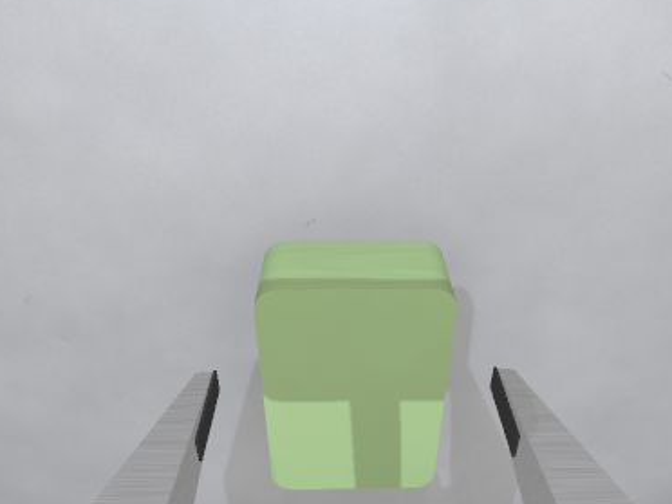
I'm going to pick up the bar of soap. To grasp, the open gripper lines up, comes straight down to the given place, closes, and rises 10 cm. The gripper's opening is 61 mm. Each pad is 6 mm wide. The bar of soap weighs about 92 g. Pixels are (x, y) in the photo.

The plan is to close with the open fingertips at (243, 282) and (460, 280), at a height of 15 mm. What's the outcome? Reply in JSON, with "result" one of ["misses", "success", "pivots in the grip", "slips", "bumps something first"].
{"result": "success"}
